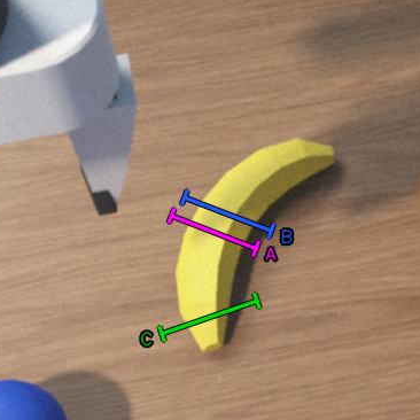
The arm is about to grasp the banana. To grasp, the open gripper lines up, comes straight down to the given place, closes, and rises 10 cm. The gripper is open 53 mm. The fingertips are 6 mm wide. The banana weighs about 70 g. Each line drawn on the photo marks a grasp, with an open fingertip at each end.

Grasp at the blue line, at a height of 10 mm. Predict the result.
It's held firmly, and lifts cleanly.
